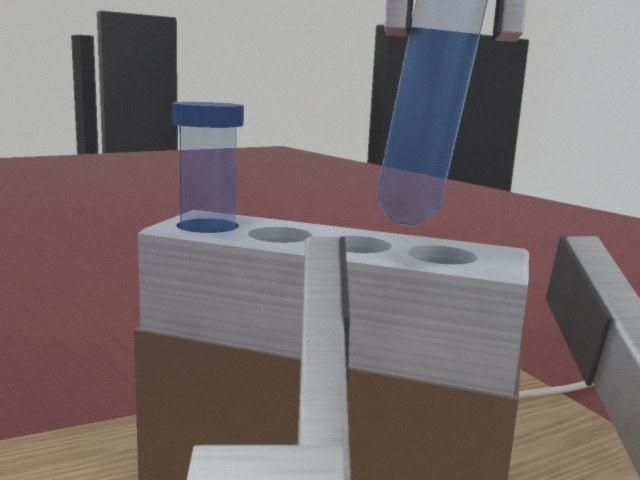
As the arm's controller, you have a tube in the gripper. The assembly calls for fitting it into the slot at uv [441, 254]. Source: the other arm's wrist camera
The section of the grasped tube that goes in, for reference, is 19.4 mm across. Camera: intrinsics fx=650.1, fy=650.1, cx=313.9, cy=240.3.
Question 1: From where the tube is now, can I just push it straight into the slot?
Not yet. Tilt the tube's upper end 7° to the left, pivoting on its tip. Shift the tube 12.6 mm to the right and 9.6 mm further from the camera. Then slide it straight in.
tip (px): (403, 223)
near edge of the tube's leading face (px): (402, 225)
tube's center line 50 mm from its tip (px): (439, 55)
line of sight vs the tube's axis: 78°
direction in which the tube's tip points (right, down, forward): [-0.17, 0.95, 0.26]
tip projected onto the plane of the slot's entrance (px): (400, 258)
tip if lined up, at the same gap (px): (445, 220)
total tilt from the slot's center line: 7°
